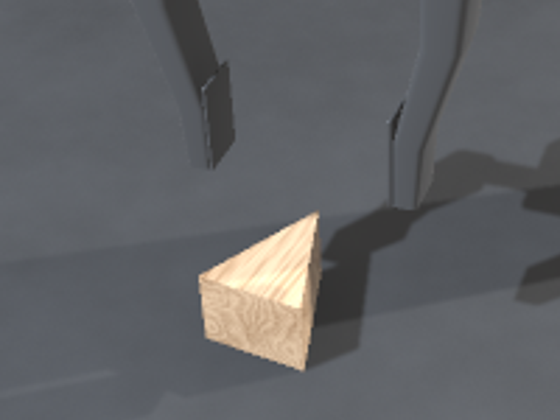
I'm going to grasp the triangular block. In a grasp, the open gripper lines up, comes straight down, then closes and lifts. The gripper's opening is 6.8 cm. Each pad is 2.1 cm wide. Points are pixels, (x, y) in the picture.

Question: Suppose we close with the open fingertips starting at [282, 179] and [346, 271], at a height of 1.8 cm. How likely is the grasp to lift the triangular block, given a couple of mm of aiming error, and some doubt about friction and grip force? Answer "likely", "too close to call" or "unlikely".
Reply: unlikely
